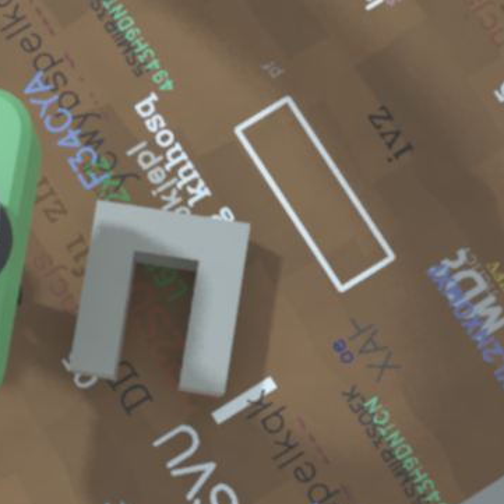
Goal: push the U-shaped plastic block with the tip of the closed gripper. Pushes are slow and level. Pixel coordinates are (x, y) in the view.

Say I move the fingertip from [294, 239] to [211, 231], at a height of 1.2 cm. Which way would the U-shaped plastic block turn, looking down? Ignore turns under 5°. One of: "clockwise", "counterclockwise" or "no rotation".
counterclockwise

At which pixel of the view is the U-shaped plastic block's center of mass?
[161, 290]

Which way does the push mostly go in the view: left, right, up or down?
left
